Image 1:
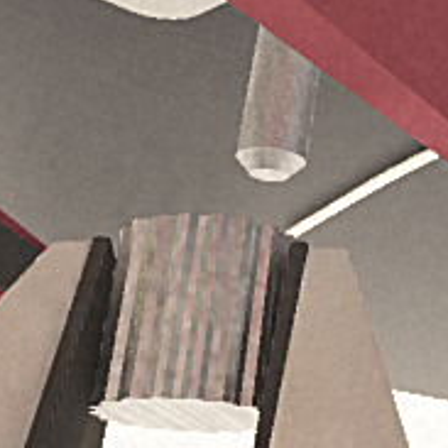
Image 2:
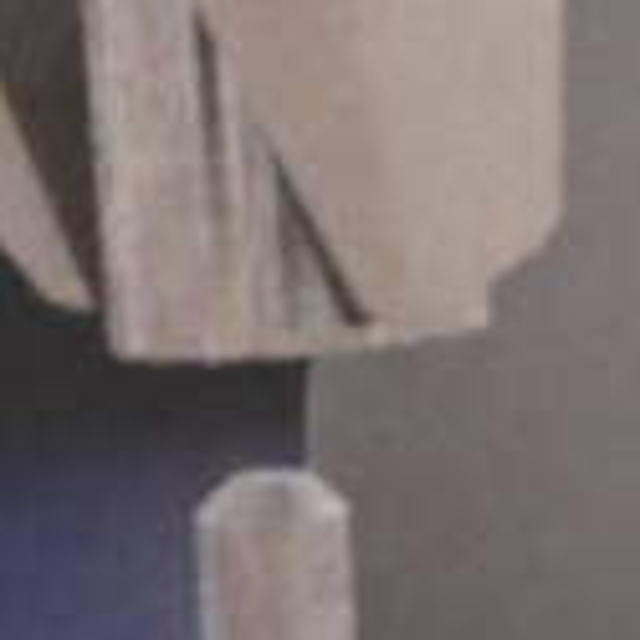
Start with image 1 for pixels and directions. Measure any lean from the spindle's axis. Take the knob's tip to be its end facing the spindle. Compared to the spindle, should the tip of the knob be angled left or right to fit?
Right.
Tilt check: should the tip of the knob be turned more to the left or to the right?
right
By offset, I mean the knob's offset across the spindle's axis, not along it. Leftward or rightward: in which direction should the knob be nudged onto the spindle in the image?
Rightward
